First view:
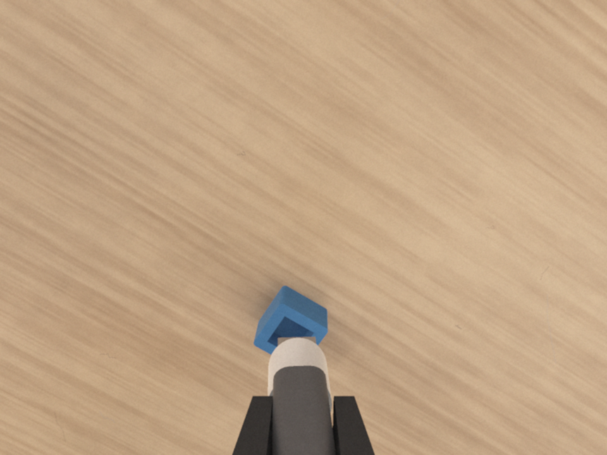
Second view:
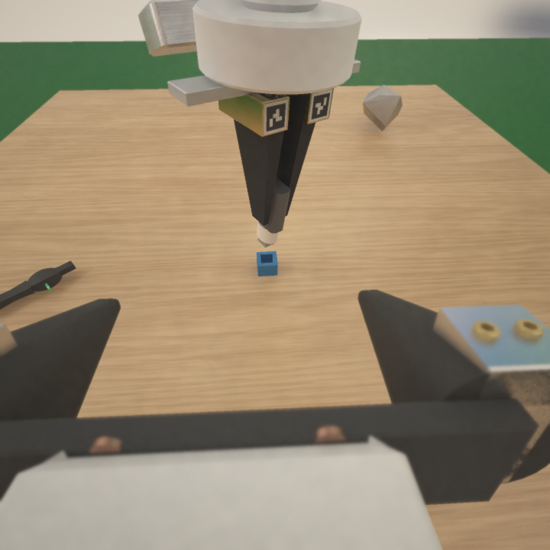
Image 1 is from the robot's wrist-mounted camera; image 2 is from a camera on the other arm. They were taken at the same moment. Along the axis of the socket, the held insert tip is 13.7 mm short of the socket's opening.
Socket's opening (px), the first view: (290,337)
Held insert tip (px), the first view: (296,351)
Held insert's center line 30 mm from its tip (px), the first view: (301,440)
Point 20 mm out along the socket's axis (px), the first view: (286,378)
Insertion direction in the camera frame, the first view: [0.03, -0.33, 0.94]
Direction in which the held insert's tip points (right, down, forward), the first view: [-0.05, -0.42, 0.91]
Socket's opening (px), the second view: (267,258)
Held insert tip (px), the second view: (266,242)
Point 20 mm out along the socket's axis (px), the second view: (266,240)
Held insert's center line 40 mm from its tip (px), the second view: (272,201)
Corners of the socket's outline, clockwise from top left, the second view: (260,254), (272,253), (273,262), (261,263)
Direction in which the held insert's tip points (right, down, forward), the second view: [-0.13, 0.66, 0.74]
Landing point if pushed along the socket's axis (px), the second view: (266,254)
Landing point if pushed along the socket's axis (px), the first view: (298,325)

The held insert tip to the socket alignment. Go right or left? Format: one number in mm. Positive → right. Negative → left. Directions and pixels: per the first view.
-2

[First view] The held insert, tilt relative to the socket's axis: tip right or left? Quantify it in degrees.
Left, 5°

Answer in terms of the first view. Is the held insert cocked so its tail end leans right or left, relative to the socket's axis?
Right

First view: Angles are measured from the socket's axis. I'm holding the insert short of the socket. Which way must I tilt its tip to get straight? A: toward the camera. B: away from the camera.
B

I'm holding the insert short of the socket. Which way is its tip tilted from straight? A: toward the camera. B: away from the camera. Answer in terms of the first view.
A

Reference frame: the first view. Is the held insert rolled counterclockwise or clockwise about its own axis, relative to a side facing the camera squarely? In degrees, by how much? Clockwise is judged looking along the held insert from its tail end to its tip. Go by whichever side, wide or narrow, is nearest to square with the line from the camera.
Clockwise, 2°

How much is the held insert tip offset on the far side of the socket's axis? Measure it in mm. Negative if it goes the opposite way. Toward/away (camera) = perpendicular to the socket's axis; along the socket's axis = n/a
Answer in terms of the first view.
-4

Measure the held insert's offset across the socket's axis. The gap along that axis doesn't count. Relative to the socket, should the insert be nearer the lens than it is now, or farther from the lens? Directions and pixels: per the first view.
Farther

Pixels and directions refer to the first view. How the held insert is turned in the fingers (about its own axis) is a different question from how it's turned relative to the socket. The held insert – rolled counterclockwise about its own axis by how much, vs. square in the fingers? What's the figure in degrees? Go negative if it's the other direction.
0

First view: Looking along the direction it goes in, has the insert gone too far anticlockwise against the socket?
Yes

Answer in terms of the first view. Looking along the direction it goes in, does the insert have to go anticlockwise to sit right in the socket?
No
